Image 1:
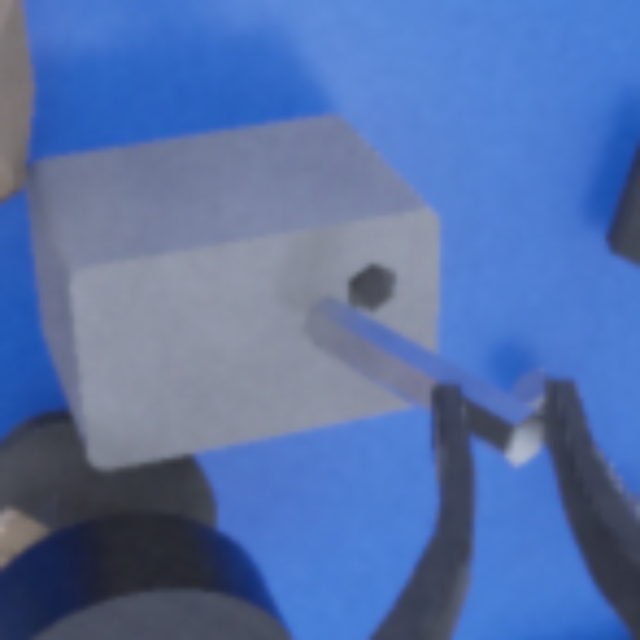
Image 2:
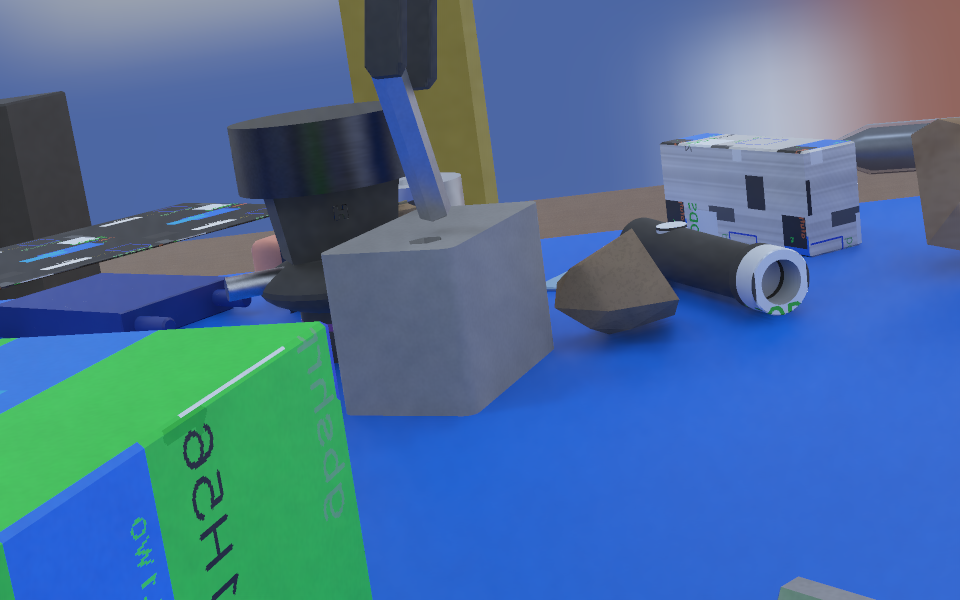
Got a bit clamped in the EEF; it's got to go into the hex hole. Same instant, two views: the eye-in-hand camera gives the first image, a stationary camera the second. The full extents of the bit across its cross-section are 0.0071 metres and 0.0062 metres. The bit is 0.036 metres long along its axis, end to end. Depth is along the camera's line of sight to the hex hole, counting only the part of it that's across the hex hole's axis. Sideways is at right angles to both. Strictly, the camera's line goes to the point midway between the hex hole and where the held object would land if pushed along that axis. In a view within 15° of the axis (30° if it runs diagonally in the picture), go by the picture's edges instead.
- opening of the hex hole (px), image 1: (372,288)
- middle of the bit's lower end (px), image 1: (319,319)
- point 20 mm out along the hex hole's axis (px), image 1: (431,363)
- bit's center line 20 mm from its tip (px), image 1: (428,382)
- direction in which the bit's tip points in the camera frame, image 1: [-0.58, -0.33, 0.74]
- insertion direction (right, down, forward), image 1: [-0.25, -0.41, 0.88]
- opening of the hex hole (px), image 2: (425,240)
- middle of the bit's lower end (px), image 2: (436,213)
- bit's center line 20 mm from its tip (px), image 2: (408,131)
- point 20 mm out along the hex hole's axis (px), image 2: (411,144)
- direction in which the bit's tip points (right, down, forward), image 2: [0.26, 0.81, 0.53]
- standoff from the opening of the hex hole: 3.8 mm
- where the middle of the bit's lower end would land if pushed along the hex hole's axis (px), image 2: (438,231)
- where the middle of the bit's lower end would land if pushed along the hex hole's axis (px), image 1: (310,305)

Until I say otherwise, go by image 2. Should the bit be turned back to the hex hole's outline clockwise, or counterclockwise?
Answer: counterclockwise

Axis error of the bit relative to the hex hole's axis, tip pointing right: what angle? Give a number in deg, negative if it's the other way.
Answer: 9

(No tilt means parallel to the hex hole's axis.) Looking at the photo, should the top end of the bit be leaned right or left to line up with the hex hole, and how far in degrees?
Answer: Right, 9°

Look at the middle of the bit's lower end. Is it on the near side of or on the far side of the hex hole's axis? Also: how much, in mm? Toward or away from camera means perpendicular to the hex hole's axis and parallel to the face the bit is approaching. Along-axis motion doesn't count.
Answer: 8.1 mm to the far side

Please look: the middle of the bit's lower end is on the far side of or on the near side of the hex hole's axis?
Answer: far side

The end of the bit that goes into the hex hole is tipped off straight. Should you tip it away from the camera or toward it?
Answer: toward

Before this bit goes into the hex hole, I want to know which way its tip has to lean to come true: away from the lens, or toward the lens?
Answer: Toward the lens

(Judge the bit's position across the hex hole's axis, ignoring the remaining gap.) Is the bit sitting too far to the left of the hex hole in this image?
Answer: No

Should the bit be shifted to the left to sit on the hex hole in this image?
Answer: Yes
